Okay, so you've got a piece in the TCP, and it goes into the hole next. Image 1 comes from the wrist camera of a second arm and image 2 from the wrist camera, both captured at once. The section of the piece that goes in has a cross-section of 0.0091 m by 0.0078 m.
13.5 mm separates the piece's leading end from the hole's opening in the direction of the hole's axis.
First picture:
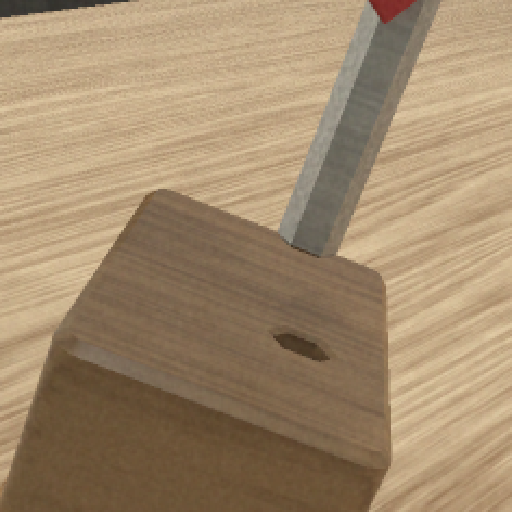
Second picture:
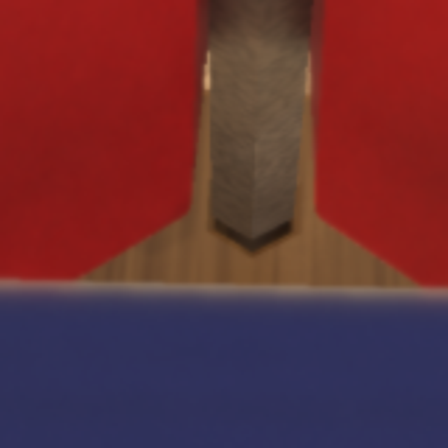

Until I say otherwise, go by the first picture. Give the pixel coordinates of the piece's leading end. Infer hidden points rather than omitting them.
[305, 246]

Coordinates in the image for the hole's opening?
[302, 343]

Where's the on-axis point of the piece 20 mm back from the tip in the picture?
[359, 111]

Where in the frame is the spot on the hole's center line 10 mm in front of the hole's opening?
[328, 282]

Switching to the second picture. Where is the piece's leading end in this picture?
[253, 196]

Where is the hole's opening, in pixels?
[254, 206]

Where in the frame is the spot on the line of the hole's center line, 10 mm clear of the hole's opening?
[257, 165]

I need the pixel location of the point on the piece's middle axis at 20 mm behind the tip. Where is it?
[256, 101]

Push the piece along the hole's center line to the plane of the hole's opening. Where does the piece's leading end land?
[249, 251]

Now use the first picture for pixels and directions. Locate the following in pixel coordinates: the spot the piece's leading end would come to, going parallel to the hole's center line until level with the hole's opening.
[271, 330]

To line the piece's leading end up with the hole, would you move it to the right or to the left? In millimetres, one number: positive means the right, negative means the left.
5.0

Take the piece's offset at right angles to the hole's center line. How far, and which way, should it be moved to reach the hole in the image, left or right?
5.0 mm right

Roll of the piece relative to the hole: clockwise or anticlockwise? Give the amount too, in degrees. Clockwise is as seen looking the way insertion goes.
0°

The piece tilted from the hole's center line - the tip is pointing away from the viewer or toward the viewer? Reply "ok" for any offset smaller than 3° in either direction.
ok

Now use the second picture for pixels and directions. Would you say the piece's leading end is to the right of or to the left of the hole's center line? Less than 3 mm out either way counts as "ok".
ok

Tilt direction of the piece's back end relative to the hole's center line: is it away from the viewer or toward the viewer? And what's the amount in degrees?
0°
